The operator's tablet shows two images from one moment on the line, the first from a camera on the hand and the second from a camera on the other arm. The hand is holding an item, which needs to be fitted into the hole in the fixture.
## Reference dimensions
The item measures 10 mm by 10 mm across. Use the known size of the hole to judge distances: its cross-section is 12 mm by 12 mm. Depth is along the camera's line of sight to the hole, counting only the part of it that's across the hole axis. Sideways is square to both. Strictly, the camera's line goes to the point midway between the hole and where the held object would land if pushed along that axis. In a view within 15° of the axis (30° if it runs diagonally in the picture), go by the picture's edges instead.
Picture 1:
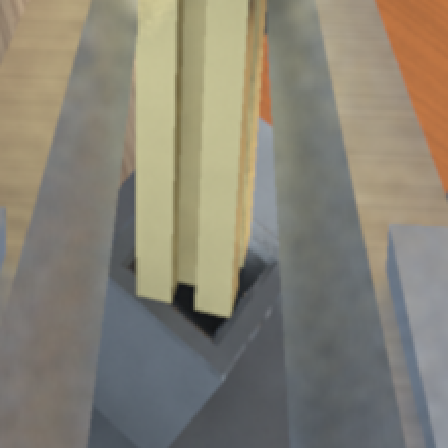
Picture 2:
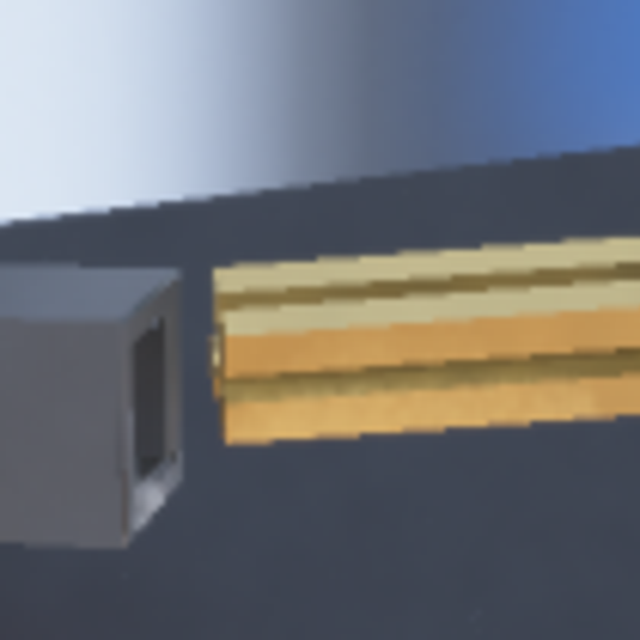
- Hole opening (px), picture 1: [201, 262]
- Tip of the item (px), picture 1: [194, 266]
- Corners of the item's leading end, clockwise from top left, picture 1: [161, 219], [249, 239], [230, 317], [137, 295]
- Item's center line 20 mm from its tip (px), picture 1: [198, 138]
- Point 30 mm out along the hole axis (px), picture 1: [299, 122]
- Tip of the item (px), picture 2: [218, 355]
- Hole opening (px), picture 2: [154, 406]
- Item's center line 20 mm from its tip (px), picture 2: [470, 337]
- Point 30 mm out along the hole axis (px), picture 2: [532, 421]
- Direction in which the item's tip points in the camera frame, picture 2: [-1.00, 0.07, 0.04]
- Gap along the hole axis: 5 mm
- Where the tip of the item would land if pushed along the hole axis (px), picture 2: [154, 353]
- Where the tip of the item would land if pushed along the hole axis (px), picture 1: [179, 288]
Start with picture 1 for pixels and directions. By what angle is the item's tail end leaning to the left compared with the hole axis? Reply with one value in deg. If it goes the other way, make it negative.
20
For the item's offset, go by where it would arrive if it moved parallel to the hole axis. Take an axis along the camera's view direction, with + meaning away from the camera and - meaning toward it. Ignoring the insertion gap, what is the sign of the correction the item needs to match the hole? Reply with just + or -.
+
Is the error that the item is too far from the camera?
No
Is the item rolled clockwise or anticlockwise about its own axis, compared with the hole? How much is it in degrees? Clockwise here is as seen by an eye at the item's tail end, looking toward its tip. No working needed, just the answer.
Anticlockwise, 19°
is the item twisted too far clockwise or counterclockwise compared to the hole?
counterclockwise
